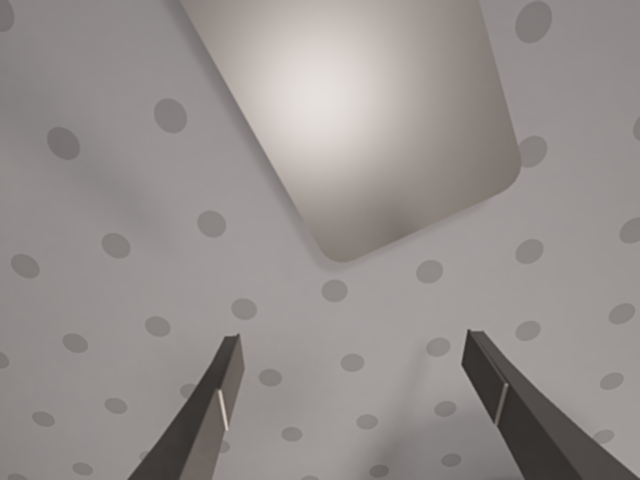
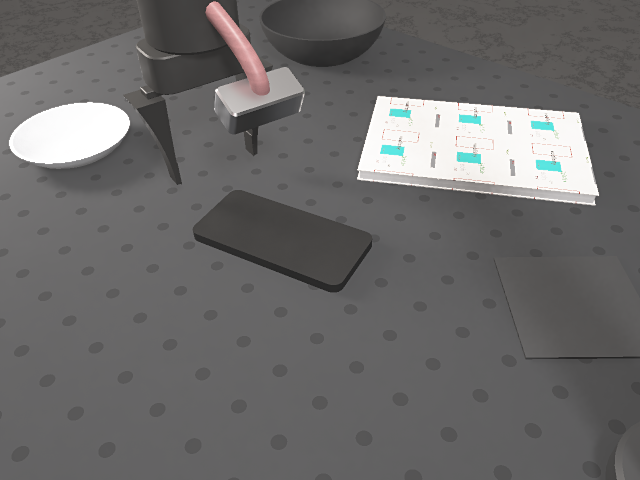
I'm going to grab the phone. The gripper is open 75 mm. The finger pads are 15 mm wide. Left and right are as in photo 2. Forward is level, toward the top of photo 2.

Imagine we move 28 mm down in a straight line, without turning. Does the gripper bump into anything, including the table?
Yes.
